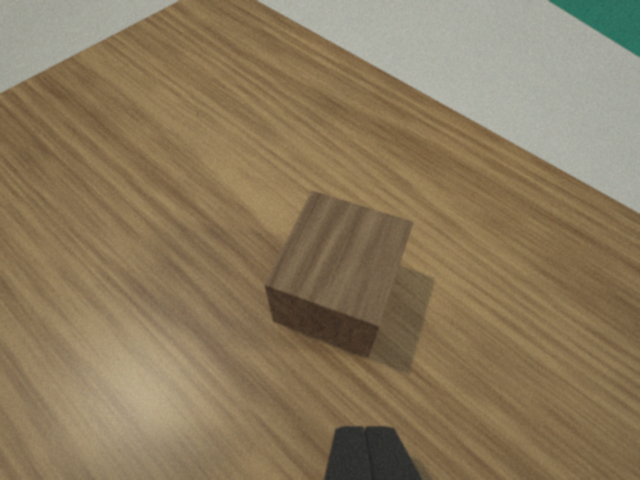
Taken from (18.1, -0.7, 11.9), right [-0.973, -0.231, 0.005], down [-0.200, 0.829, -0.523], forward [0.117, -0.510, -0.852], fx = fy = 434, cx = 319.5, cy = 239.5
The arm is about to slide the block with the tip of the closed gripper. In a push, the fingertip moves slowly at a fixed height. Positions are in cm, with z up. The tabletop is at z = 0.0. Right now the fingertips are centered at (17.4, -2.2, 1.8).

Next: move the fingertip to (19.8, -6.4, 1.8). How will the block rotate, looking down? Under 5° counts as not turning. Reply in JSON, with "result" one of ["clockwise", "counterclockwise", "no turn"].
{"result": "clockwise"}

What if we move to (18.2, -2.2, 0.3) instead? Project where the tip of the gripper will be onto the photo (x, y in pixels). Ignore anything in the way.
(328, 435)

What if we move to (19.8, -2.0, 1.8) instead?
(254, 420)
